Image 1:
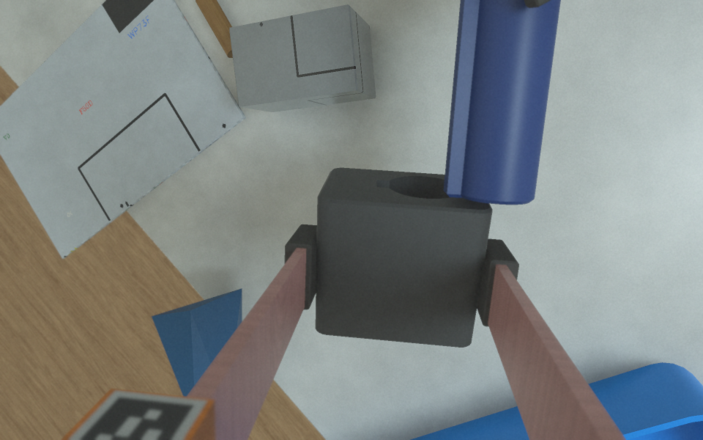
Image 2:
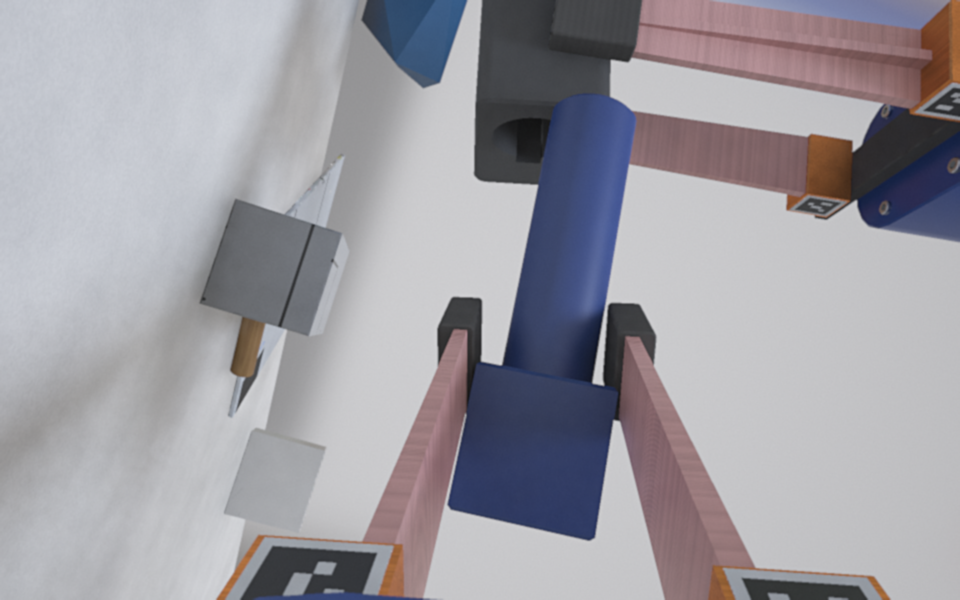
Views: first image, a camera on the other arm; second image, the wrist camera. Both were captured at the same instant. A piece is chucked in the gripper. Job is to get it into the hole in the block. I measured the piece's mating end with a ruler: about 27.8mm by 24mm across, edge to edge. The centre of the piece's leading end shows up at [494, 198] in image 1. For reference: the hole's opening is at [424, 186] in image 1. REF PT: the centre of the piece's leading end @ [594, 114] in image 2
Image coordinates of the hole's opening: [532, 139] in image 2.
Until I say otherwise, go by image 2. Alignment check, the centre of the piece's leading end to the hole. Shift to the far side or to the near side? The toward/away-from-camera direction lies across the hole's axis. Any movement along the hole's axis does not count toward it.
far side
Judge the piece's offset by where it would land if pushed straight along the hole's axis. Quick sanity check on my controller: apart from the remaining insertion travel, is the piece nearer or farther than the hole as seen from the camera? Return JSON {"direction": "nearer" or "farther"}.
{"direction": "nearer"}
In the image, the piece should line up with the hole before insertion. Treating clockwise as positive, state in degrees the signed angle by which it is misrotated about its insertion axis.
-5°
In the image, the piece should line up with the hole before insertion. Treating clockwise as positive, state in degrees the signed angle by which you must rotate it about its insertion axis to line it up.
+5°
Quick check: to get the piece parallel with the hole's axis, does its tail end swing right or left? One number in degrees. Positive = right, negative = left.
9
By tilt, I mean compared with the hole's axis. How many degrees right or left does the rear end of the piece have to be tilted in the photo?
9° right.
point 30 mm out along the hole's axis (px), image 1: [433, 100]
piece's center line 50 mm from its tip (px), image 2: [564, 279]
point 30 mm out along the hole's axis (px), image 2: [529, 227]
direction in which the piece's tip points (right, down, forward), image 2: [0.20, -0.95, 0.23]
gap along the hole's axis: 2.6 mm
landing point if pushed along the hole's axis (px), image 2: [594, 106]
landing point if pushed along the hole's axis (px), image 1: [493, 205]
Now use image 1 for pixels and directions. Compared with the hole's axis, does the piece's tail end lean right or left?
left
